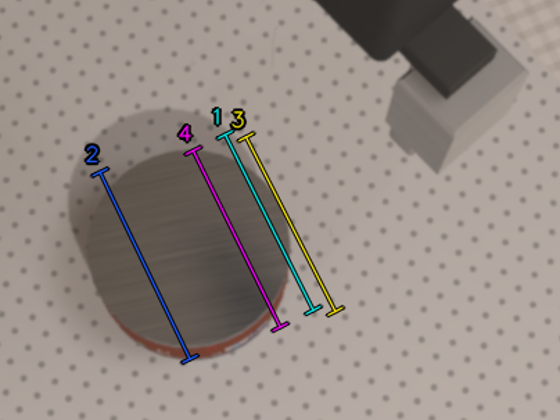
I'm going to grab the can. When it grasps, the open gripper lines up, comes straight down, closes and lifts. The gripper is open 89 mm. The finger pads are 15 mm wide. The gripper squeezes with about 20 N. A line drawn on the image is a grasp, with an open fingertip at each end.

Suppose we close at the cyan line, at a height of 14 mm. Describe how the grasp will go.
It slips out as the fingers close.
